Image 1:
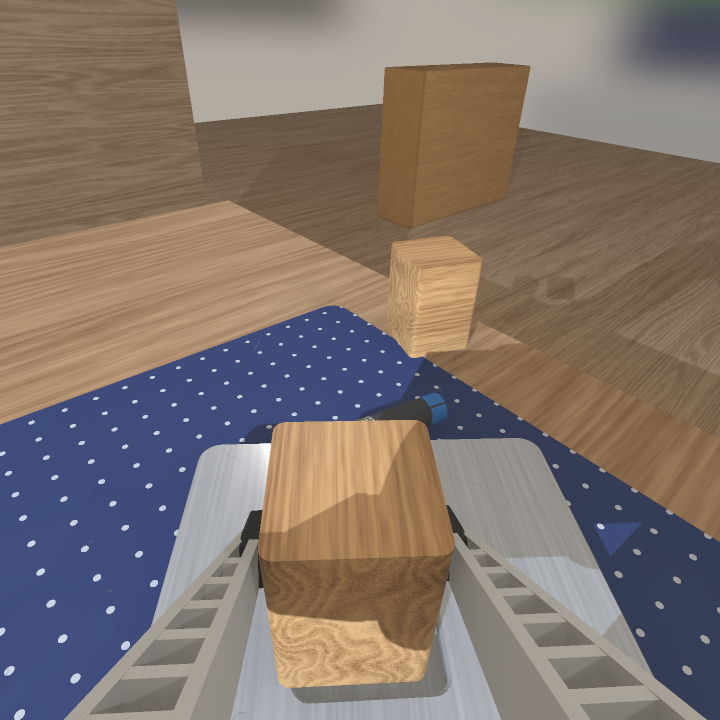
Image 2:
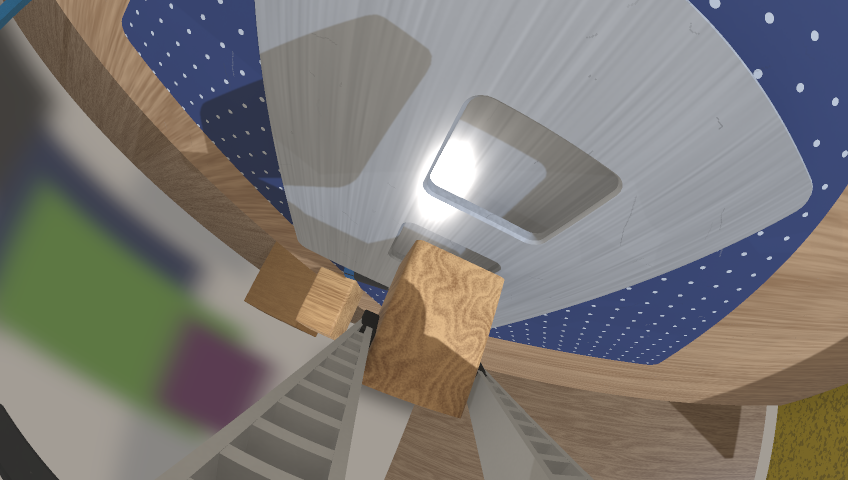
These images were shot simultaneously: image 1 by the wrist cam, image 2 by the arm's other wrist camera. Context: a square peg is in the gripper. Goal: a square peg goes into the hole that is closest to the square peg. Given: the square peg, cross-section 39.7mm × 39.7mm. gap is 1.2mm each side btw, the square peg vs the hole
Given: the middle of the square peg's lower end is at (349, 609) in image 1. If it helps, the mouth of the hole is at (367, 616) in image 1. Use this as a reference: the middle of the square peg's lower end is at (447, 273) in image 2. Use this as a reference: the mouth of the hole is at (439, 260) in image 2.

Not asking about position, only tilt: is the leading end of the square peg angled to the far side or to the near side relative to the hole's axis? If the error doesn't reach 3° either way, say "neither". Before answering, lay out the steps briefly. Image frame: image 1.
If it were straight, the square peg would be seen about 28° from end-on
It's seen about 28° from end-on
Its tail end leans 28 - 28 = 0°
So: neither
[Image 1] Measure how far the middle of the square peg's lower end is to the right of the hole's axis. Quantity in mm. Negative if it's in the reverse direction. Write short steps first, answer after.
Leading end at (349, 609), hole at (367, 616)
Gap along the axis ≈ 3.7 mm
Pushed straight in, it lands at (349, 616)
Its miss has a component of 17.6 px left
Scale that way ≈ 3.33 px/mm
Offset = 17.6 / 3.33 = 5.3 mm
So: -5.3
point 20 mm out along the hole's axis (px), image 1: (370, 578)
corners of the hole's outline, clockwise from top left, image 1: (299, 555), (424, 550), (451, 691), (293, 700)
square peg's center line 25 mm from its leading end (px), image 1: (351, 560)
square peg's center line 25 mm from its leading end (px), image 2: (428, 325)
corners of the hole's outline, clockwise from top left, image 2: (406, 220), (502, 266), (463, 289), (388, 256)
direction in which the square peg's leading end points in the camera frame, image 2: [0.34, -0.83, 0.44]
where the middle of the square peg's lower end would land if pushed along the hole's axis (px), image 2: (449, 265)
